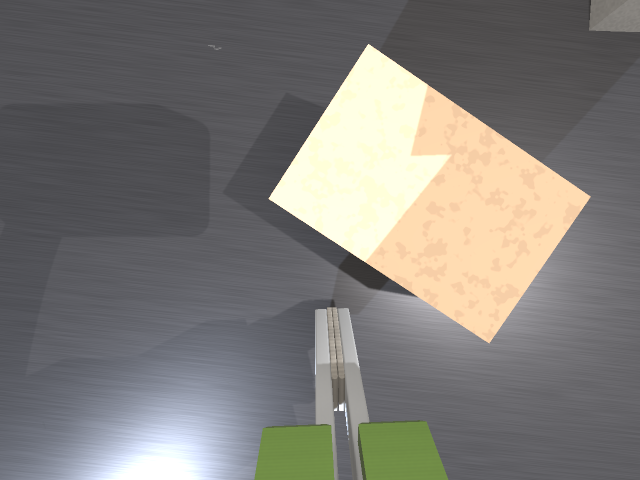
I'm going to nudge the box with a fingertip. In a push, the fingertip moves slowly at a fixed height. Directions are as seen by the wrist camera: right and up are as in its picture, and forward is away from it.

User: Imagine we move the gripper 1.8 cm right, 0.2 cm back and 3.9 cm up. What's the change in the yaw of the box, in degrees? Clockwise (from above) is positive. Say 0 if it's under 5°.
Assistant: 0
